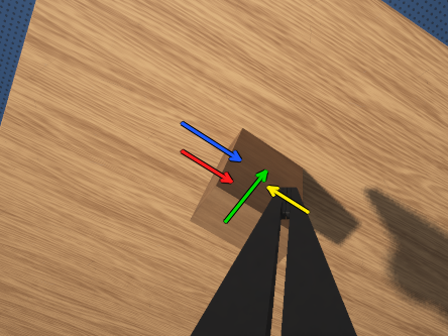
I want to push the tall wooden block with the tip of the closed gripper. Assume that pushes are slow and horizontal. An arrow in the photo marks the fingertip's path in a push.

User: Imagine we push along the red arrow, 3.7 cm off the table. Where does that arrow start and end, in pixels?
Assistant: From [182, 151] to [230, 181]

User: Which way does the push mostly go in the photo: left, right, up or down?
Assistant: right

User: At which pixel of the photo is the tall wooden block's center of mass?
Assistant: [256, 189]

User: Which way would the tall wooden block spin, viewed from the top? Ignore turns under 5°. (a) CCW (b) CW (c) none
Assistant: a
